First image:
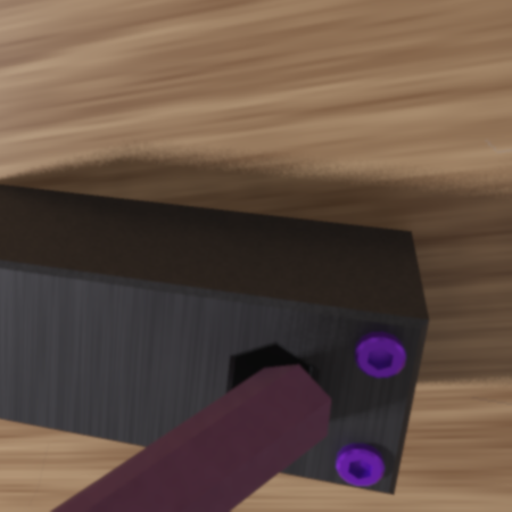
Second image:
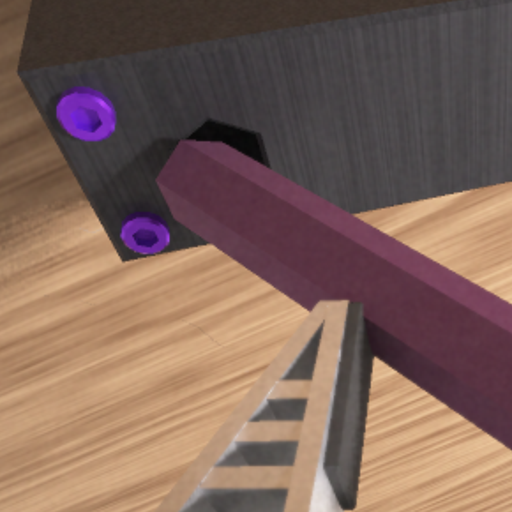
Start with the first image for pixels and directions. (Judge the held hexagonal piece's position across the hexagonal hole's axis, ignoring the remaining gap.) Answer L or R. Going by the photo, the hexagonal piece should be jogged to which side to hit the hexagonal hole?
L
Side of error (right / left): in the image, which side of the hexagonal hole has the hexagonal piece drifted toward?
Right
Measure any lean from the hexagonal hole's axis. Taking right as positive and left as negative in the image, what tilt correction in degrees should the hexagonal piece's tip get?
-31.5°
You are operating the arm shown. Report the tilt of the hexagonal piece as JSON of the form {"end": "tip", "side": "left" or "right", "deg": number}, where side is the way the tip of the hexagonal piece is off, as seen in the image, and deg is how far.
{"end": "tip", "side": "right", "deg": 31.5}
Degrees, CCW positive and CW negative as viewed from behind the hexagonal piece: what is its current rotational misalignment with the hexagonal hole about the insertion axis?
1.8°
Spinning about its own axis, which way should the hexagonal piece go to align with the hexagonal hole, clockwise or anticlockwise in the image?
It should go clockwise.
